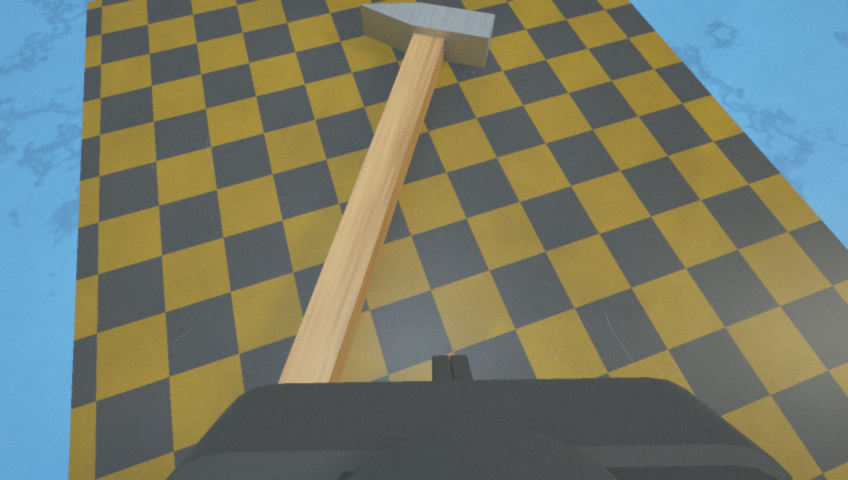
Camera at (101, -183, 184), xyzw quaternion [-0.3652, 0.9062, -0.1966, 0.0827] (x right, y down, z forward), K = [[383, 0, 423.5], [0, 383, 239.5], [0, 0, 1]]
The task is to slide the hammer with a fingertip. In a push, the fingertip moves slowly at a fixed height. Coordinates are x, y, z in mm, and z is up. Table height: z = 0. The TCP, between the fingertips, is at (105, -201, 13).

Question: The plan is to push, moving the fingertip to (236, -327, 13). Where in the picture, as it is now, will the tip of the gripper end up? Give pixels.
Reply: (431, 65)

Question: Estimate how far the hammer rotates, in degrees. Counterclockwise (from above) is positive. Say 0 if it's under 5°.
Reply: -15
